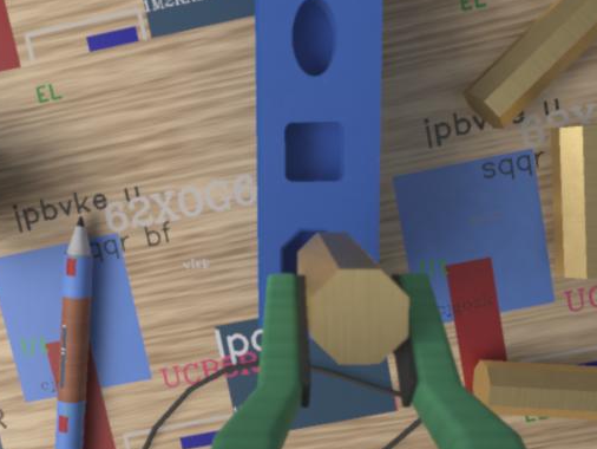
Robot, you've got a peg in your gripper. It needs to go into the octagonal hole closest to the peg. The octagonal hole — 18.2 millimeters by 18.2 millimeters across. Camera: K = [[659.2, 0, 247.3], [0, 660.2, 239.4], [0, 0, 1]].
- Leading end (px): (331, 265)
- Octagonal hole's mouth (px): (314, 261)
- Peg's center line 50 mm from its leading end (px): (358, 316)
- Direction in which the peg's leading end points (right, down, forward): [0.03, -0.14, 0.99]
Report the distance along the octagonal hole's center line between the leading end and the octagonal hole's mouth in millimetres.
Unclear when looking along the axis: about 21 to 41 mm. A side view would help.
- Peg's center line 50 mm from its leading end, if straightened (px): (358, 316)
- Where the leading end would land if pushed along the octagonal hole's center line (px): (323, 250)
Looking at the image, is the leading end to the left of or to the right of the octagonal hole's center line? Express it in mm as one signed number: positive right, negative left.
+3
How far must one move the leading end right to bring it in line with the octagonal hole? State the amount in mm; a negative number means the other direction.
-3
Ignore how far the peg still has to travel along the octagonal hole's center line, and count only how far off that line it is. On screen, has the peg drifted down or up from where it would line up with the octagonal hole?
Up
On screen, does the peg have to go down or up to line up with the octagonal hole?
Down
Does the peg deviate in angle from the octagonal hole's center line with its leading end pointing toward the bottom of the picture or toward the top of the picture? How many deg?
0°
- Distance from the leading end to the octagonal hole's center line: 4 mm
